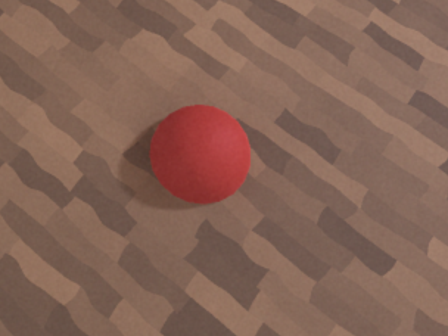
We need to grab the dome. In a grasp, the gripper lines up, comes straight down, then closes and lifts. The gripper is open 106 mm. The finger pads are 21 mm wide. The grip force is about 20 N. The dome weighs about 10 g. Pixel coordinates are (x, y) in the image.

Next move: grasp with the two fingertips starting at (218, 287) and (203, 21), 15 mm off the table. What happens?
It slips out of the fingers as they lift.
